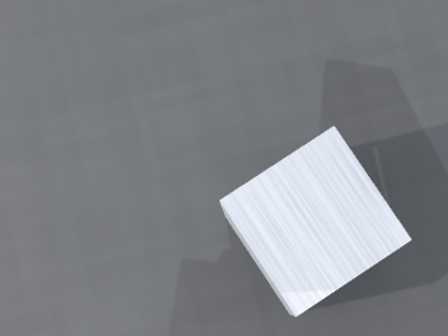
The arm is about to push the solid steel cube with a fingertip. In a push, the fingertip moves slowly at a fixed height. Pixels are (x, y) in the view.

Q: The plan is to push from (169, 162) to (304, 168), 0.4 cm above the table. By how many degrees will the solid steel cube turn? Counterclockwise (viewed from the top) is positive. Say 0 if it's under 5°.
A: -29
